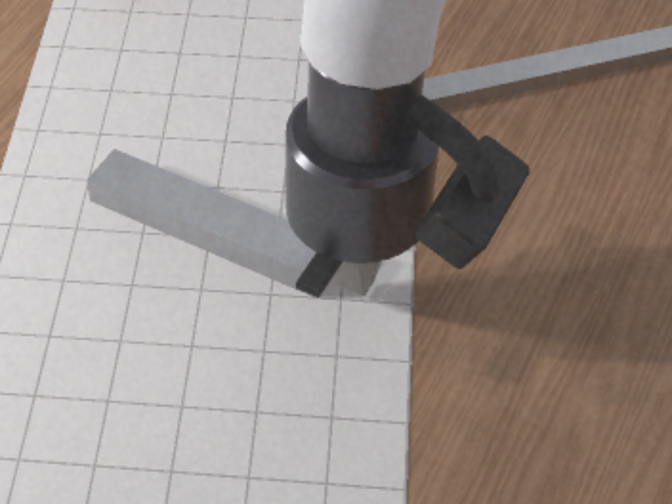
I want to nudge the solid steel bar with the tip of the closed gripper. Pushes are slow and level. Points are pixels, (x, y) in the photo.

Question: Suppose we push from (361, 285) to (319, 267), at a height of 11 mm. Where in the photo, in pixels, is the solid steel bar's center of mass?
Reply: (210, 220)

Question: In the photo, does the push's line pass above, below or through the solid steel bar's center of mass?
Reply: Through it

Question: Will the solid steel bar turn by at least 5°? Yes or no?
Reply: No
